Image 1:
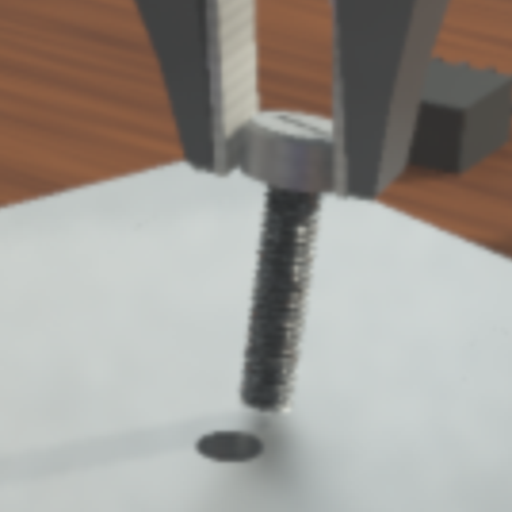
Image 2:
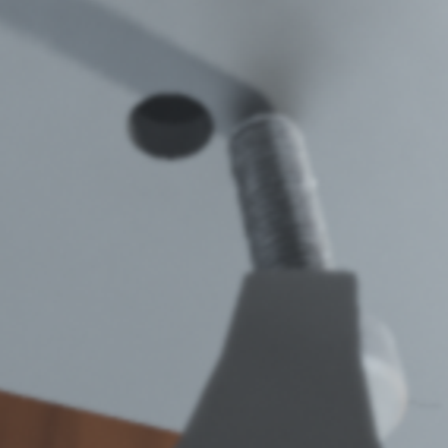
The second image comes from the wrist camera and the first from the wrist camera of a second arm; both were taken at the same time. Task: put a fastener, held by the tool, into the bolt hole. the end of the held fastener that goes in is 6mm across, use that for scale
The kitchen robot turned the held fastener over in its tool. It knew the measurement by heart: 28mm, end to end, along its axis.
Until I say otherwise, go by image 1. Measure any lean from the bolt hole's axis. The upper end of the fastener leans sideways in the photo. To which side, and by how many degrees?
Right, 6°

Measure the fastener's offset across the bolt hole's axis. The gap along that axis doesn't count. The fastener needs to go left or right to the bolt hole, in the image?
Left

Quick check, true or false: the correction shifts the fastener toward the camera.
True

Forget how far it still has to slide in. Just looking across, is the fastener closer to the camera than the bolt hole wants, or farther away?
farther away

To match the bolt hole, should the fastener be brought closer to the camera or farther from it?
Closer

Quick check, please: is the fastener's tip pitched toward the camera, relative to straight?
Yes
